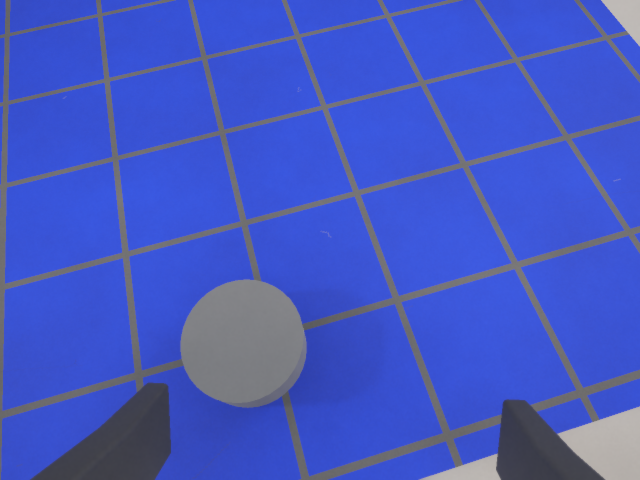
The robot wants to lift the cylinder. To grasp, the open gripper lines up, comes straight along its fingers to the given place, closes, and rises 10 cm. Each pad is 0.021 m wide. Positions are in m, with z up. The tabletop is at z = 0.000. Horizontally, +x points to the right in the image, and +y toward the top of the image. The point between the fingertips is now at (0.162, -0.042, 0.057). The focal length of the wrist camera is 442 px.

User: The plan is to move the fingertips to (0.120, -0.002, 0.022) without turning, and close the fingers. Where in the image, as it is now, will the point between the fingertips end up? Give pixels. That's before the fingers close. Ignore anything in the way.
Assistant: (217, 314)

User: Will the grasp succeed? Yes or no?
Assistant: Yes
